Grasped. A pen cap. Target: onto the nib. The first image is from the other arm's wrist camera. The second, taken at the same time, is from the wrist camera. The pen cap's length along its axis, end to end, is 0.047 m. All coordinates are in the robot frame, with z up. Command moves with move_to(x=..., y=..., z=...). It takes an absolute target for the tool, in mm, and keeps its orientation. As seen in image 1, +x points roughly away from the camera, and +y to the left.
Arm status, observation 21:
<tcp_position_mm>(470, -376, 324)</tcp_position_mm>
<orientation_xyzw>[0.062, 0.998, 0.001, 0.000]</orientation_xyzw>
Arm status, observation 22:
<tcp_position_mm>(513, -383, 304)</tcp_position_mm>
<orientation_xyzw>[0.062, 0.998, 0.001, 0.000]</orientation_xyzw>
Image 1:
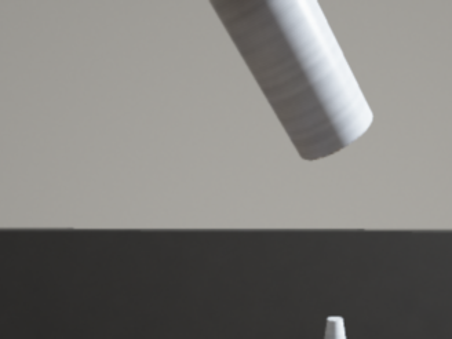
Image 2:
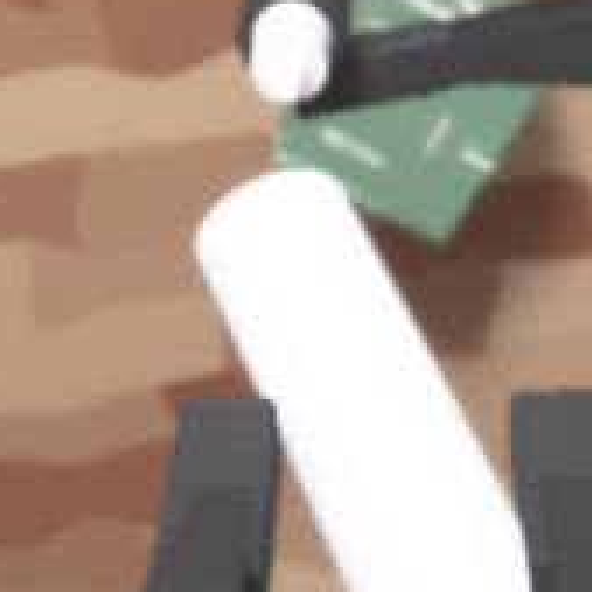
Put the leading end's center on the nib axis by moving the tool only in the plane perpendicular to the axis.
move_to(x=513, y=-383, z=304)
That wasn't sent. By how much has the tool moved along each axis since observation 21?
(43, -7, -20)
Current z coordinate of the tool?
304 mm
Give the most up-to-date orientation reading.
[0.062, 0.998, 0.001, 0.000]
